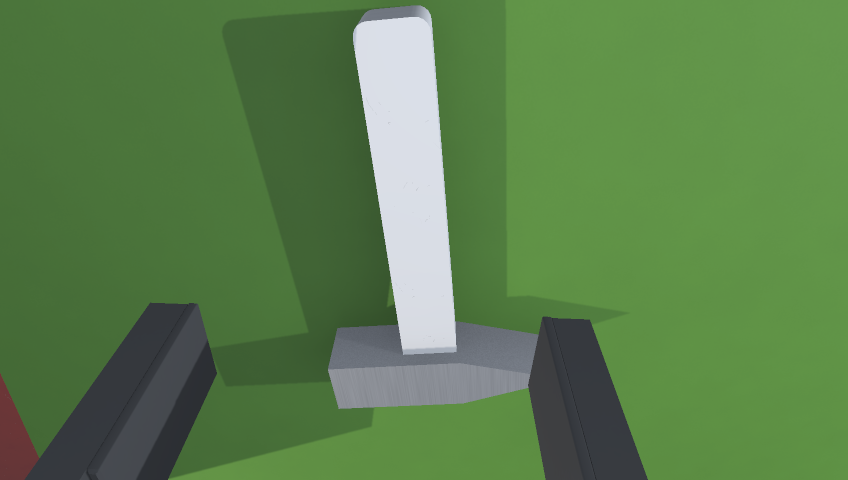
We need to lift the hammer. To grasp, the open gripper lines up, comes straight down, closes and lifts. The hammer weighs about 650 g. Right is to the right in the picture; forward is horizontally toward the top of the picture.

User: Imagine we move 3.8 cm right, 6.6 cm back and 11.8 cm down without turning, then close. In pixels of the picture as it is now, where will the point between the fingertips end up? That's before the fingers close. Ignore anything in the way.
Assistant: (487, 266)

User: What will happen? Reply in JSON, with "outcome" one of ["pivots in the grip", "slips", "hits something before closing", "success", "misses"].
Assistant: {"outcome": "hits something before closing"}

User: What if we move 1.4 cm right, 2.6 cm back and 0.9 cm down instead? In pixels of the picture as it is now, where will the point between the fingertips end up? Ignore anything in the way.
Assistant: (437, 397)

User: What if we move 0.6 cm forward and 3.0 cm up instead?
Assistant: (347, 460)
